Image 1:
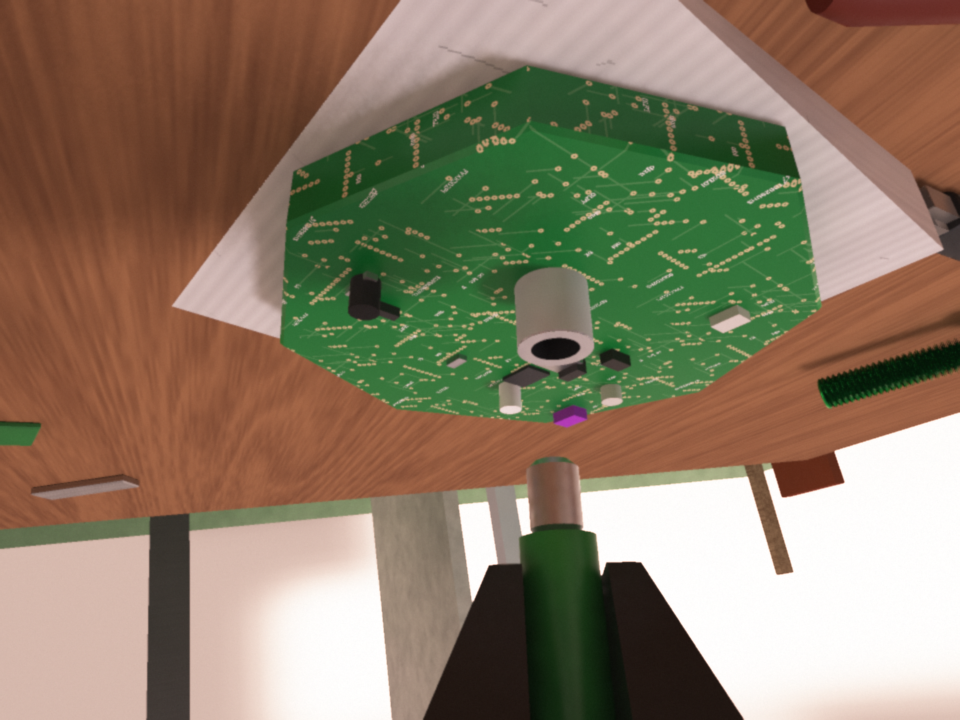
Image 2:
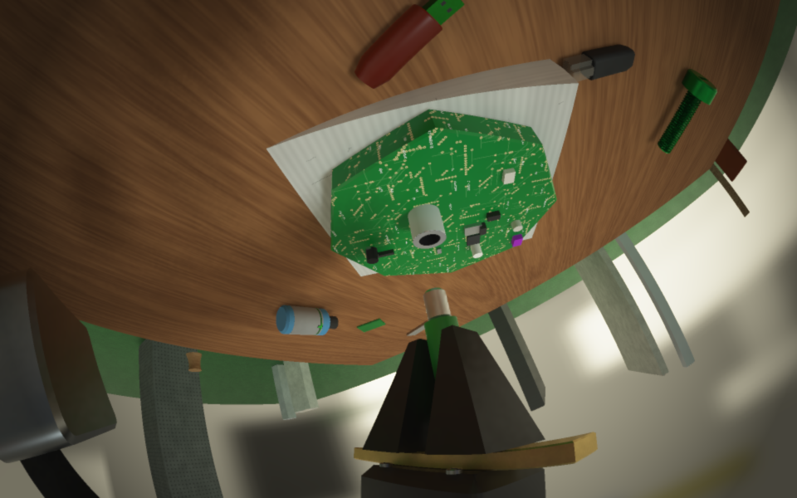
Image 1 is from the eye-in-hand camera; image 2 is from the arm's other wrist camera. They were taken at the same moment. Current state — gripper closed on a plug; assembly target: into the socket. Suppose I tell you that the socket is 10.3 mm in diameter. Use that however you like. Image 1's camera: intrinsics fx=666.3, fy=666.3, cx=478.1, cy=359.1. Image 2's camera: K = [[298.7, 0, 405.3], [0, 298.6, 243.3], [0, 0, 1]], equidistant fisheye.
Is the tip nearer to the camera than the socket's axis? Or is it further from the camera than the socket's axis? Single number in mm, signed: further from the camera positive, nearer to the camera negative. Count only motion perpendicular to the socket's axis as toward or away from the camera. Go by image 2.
0.2
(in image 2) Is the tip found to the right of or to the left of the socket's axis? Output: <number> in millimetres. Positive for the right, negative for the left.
-3.2
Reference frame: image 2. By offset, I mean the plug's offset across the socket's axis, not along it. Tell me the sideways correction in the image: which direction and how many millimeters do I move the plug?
Right, 3.2 mm
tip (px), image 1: (551, 461)
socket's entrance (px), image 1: (555, 349)
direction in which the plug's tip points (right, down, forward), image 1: [-0.03, -0.90, 0.43]
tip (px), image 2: (433, 290)
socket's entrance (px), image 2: (429, 239)
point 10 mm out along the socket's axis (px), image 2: (434, 258)
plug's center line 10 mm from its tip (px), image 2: (438, 312)
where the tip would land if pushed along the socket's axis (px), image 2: (423, 241)
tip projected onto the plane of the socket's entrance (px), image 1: (543, 345)
